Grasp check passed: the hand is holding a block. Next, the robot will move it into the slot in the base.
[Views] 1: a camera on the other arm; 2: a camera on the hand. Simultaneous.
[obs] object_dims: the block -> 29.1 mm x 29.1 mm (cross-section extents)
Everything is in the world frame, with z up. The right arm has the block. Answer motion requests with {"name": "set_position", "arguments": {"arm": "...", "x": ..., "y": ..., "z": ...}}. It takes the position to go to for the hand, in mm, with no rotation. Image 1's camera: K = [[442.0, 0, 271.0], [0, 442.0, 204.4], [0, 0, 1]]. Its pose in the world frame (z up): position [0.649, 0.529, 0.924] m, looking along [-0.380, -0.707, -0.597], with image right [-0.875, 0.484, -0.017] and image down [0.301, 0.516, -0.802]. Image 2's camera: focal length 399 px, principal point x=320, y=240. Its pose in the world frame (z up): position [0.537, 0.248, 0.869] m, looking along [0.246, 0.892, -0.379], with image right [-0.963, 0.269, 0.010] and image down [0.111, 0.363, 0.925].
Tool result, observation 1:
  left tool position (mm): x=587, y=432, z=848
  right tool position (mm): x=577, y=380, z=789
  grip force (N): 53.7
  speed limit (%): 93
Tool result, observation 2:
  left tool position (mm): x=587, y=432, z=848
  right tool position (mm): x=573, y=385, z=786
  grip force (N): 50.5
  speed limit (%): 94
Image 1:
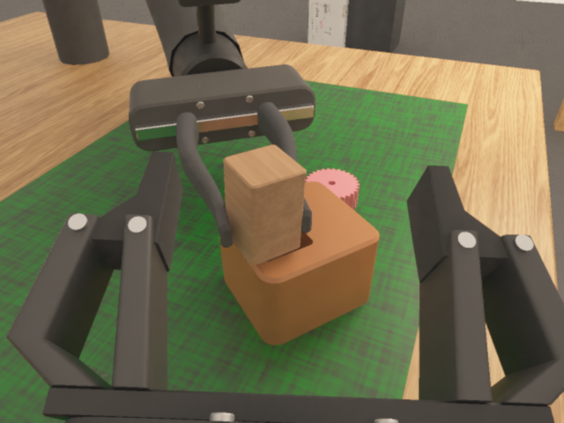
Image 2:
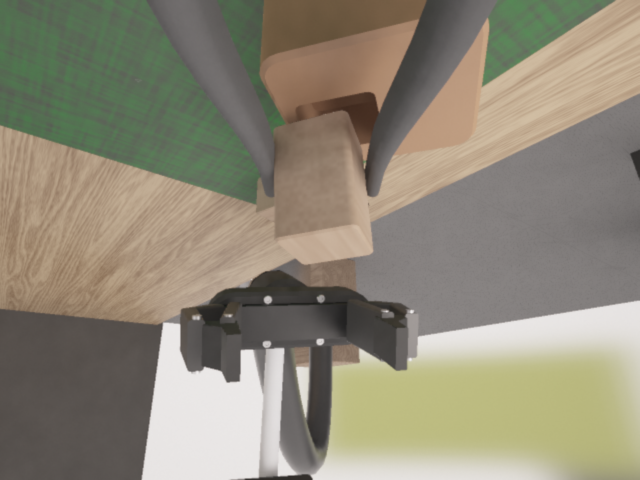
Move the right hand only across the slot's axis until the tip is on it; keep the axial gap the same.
{"name": "set_position", "arguments": {"arm": "right", "x": 563, "y": 382, "z": 786}}
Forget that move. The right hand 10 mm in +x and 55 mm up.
{"name": "set_position", "arguments": {"arm": "right", "x": 583, "y": 385, "z": 841}}
